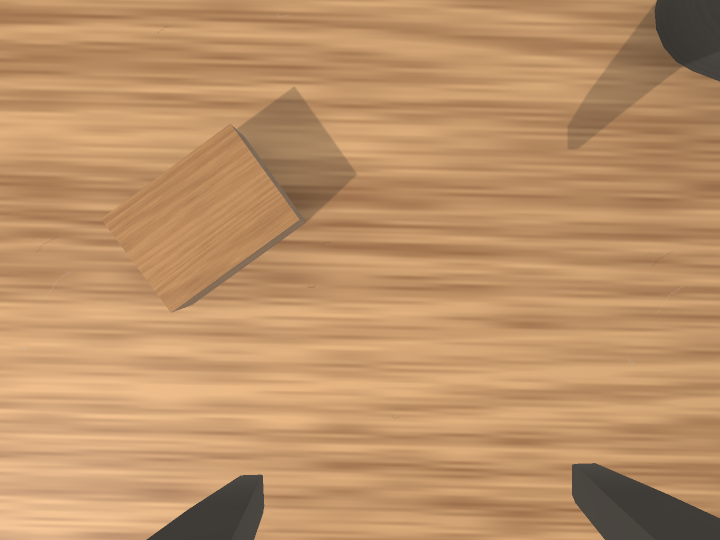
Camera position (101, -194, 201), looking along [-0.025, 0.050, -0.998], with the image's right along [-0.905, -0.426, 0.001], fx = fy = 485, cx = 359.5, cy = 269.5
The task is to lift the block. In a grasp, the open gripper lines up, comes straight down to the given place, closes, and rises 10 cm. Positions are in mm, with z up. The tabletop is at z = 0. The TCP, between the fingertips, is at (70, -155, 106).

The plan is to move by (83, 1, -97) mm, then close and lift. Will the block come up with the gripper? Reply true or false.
false

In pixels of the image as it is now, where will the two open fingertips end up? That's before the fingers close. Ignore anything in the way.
(121, 282) and (277, 277)

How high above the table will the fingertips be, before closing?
8 mm

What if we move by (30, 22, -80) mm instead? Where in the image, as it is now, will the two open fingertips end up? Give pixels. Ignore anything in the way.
(207, 398) and (376, 392)
